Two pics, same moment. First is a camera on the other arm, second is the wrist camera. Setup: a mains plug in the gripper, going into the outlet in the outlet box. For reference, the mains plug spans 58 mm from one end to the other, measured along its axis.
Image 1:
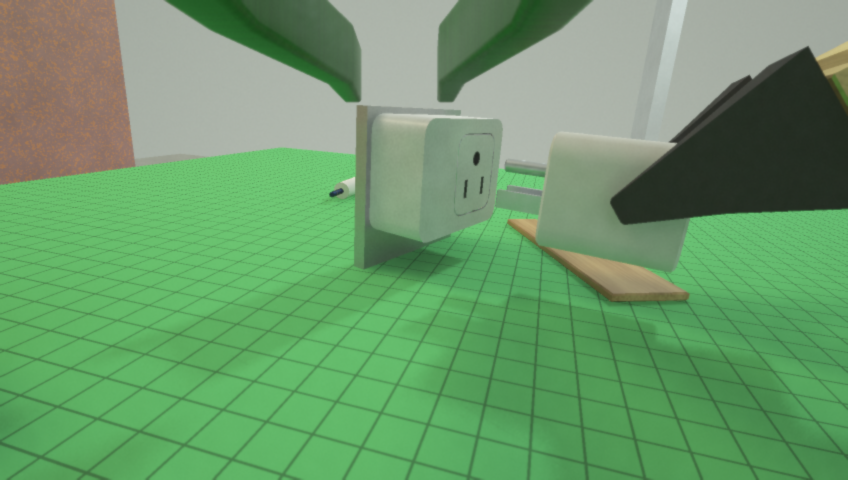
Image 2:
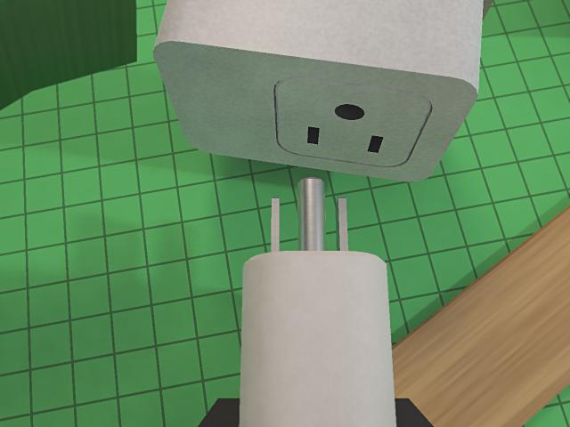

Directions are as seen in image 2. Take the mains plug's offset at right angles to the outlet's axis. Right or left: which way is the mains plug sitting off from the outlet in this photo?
left
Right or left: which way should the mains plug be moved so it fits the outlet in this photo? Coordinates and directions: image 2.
right
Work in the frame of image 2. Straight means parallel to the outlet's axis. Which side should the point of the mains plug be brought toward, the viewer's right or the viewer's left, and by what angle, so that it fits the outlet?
The viewer's right, 9°
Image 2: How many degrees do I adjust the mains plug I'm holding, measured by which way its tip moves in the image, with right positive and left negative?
9°
